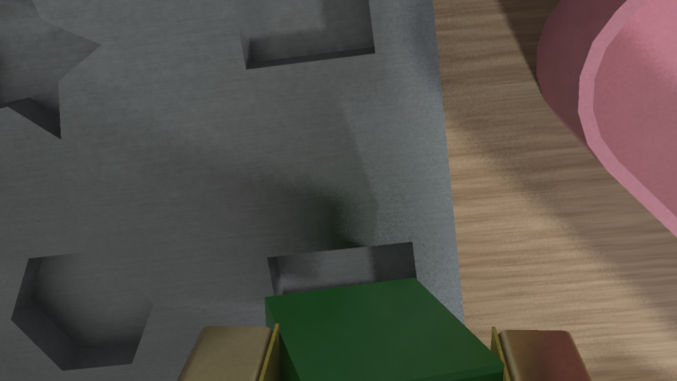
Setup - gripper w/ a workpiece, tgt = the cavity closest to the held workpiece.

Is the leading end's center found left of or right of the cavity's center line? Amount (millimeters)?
0.4 mm right
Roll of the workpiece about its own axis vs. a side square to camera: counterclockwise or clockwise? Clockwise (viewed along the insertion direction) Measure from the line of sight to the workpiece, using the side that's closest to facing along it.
clockwise
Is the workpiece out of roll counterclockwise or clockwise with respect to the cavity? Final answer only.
clockwise
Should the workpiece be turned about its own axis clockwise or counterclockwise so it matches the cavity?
counterclockwise
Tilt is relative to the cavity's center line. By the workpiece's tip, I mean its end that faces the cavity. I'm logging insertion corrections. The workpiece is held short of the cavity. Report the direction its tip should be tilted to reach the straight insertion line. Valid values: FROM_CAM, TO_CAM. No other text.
TO_CAM
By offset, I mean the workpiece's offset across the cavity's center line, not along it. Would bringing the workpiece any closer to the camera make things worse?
No
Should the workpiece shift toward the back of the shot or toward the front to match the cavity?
Toward the front
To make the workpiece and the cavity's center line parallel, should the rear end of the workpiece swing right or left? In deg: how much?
18 degrees left
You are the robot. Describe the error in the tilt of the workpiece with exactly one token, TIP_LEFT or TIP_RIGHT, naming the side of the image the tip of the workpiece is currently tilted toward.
TIP_LEFT
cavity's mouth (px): (344,284)
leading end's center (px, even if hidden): (341,323)
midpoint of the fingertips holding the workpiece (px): (384,374)
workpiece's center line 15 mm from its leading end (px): (362,355)
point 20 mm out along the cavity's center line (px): (338,331)
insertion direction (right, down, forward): [0.02, -0.30, 0.95]
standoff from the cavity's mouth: 13.6 mm
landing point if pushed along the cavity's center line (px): (345,292)
